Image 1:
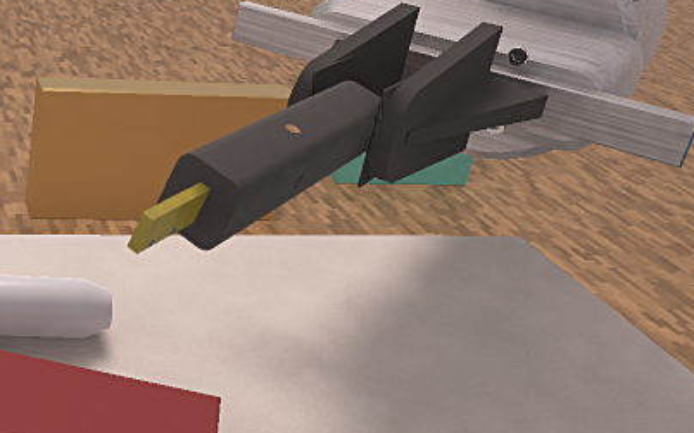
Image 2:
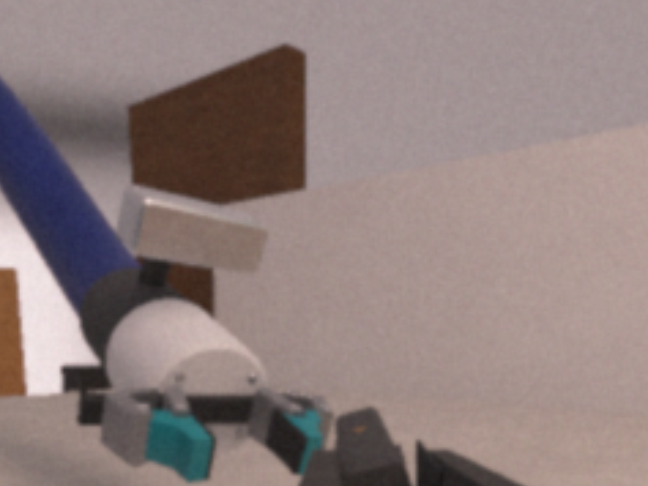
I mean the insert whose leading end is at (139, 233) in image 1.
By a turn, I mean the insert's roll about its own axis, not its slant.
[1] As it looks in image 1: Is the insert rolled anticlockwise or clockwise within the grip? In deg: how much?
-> 15° clockwise
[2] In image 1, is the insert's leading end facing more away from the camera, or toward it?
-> Toward
